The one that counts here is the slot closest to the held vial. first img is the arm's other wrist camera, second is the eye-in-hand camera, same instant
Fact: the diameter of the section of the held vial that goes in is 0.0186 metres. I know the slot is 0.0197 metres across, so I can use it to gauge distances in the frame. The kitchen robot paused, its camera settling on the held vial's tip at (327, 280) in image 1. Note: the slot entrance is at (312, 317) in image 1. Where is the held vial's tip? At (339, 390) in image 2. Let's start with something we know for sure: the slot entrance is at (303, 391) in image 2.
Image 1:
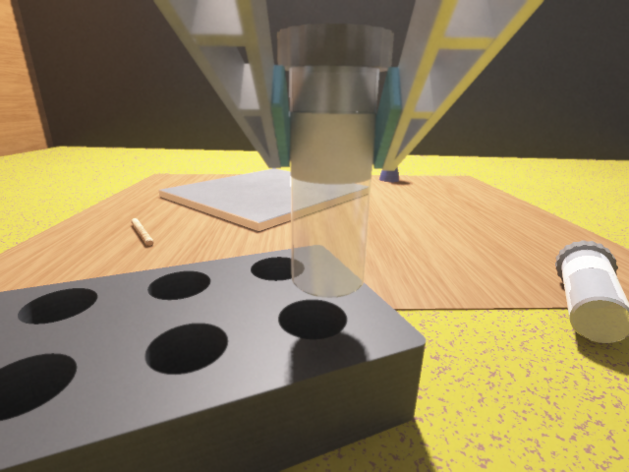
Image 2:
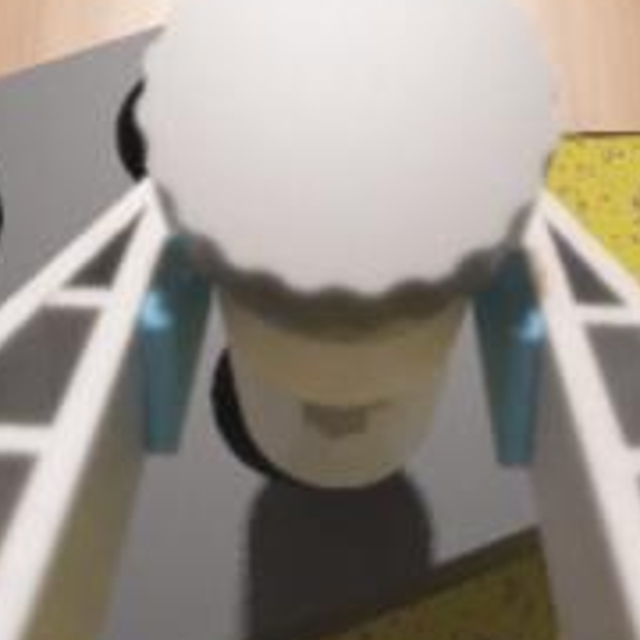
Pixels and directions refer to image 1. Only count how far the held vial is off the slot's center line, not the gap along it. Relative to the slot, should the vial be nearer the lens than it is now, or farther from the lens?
Farther

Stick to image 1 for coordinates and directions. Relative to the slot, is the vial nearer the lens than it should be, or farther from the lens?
Nearer

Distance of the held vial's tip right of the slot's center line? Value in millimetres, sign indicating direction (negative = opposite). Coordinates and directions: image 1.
3.8

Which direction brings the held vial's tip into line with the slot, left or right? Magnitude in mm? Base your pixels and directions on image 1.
left, 3.8 mm
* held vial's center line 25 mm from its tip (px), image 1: (330, 185)
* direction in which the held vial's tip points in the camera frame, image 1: [-0.01, 0.93, 0.36]
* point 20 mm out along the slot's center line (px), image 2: (299, 327)
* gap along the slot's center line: 14.1 mm
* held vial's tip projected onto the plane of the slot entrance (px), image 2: (338, 430)
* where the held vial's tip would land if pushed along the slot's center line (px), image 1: (326, 326)

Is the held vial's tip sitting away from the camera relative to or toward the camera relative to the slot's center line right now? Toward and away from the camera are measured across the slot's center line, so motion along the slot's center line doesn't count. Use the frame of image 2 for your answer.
toward

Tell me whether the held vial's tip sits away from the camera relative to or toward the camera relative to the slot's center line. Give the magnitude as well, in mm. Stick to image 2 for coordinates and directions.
toward, 4.2 mm

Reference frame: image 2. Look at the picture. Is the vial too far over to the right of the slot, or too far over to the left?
right

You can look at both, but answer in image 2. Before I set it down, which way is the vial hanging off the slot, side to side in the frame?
Right
